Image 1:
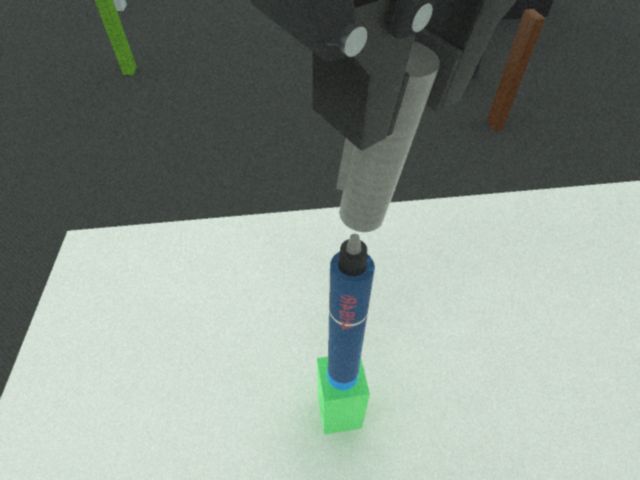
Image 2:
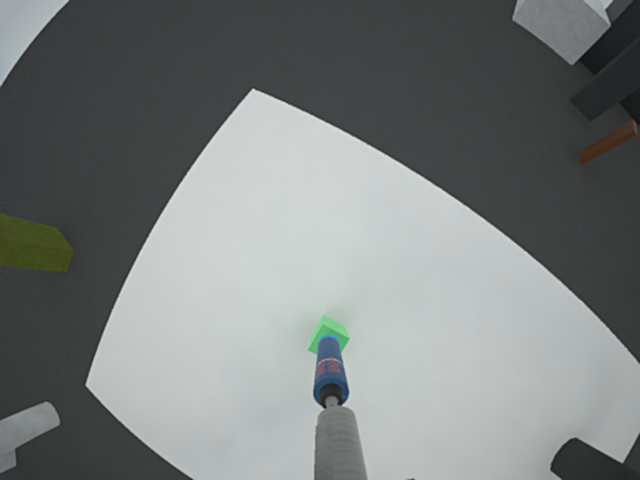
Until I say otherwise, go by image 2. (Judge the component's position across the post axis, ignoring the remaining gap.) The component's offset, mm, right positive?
2 mm
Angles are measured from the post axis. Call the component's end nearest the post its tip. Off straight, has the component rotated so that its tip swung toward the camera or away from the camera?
Toward the camera
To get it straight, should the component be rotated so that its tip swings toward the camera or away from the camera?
Away from the camera
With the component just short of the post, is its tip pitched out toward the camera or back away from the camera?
Out toward the camera
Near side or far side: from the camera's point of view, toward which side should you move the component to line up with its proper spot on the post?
Near side
